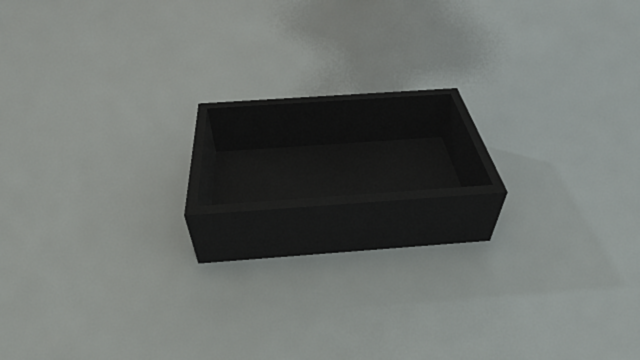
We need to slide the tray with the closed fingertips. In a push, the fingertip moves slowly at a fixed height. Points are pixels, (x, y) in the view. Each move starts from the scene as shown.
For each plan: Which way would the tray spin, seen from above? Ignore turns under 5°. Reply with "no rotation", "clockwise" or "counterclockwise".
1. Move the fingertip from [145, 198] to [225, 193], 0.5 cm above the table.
no rotation
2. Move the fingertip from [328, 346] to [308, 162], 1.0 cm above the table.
clockwise
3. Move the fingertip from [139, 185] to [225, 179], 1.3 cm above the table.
no rotation
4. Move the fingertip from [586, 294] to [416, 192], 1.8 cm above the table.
counterclockwise
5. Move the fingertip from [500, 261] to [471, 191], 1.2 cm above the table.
counterclockwise
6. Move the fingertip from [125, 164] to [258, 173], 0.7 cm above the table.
no rotation
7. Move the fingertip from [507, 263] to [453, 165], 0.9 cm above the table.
counterclockwise
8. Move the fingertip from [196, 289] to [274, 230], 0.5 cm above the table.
clockwise
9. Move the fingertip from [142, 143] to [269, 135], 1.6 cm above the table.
clockwise
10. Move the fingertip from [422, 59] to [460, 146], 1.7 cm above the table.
clockwise
